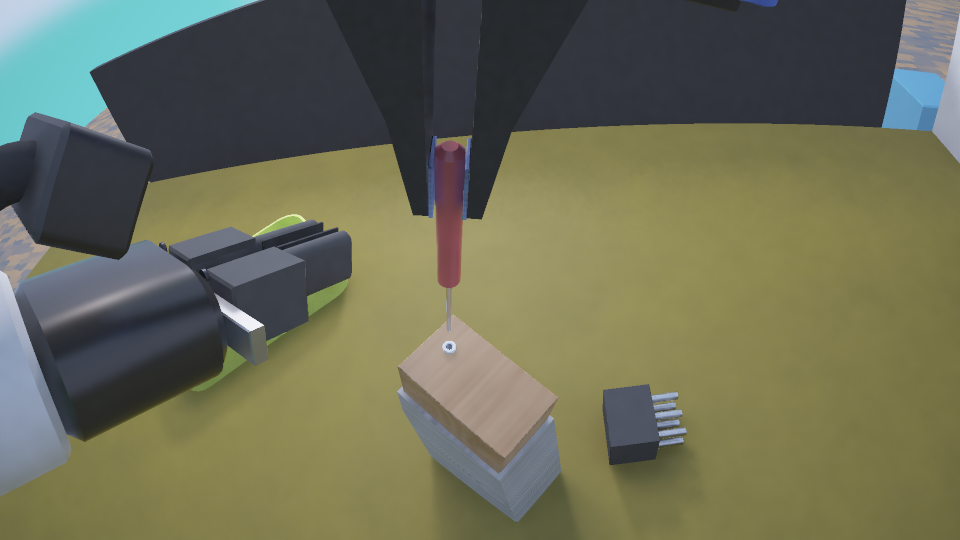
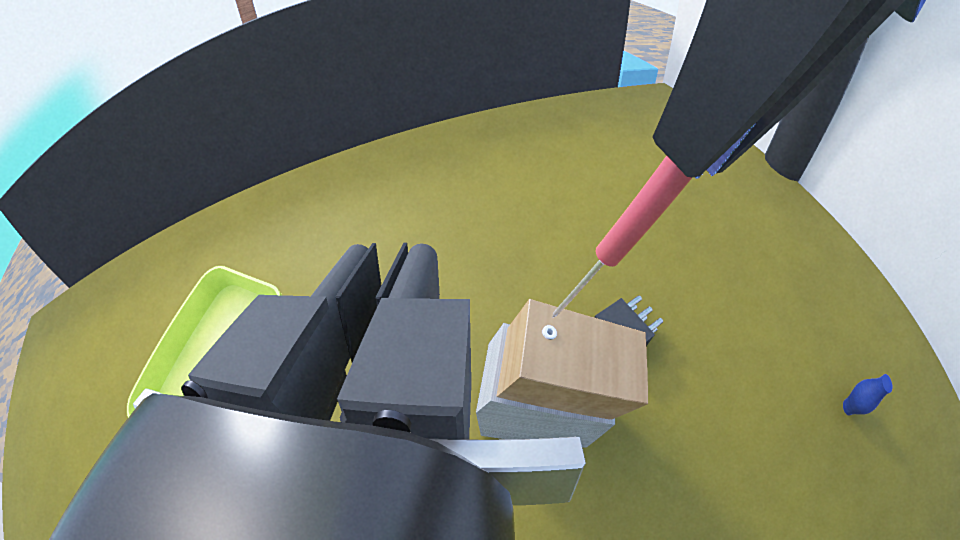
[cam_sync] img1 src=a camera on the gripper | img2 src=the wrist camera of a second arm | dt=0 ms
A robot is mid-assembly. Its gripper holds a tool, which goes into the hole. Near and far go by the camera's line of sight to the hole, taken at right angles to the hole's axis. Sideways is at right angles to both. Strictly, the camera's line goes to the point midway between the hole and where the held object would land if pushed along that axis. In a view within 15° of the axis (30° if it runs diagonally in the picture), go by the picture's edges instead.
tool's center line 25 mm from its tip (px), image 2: (582, 283)
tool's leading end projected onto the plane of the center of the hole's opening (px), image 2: (545, 324)
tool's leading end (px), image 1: (448, 332)
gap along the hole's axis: 6.9 mm

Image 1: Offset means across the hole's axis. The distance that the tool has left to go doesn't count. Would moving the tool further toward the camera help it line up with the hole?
Yes
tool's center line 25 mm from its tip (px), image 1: (448, 301)

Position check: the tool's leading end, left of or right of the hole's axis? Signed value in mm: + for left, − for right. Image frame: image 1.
0.1
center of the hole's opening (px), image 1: (449, 346)
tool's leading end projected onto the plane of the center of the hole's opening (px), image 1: (449, 339)
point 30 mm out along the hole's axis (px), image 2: (586, 294)
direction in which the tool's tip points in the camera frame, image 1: [-0.05, 0.57, 0.82]
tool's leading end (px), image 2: (552, 317)
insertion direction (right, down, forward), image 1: [-0.04, 0.57, 0.82]
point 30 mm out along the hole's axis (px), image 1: (448, 312)
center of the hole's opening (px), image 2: (550, 331)
